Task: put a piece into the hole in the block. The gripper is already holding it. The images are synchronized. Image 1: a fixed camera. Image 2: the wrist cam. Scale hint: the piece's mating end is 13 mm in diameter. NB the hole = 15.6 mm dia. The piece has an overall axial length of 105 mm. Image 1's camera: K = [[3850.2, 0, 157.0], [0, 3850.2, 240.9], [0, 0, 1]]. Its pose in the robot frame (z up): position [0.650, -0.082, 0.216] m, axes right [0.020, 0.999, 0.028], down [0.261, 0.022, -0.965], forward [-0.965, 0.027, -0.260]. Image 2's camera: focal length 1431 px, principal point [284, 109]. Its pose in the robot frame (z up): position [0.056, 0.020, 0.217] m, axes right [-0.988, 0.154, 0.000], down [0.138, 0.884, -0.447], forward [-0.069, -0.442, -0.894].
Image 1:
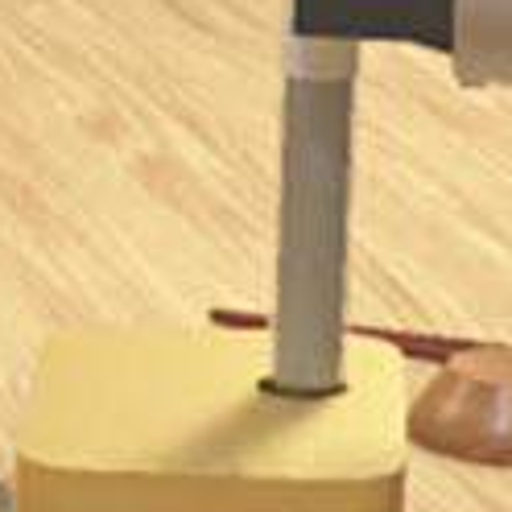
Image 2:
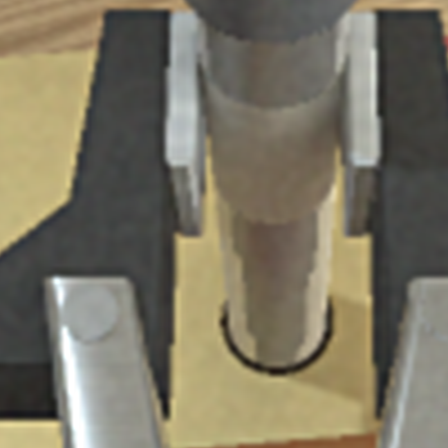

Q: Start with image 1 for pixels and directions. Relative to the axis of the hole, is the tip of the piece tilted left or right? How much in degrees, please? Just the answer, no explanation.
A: 0 degrees

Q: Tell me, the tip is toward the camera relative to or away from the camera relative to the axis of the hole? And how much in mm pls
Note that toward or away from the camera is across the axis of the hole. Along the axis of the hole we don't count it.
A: toward, 0.1 mm
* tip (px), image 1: [306, 380]
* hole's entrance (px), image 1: [302, 385]
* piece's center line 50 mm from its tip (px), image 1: [318, 81]
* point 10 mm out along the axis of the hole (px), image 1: [304, 327]
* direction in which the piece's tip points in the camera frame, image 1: [-0.03, 0.97, 0.26]
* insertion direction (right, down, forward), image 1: [-0.03, 0.97, 0.26]
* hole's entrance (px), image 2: [277, 320]
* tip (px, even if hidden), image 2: [276, 322]
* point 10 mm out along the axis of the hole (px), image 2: [277, 296]
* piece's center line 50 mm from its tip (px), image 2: [274, 171]
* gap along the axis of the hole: 1.1 mm
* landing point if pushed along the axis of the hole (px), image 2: [276, 325]
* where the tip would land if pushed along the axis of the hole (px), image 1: [306, 386]
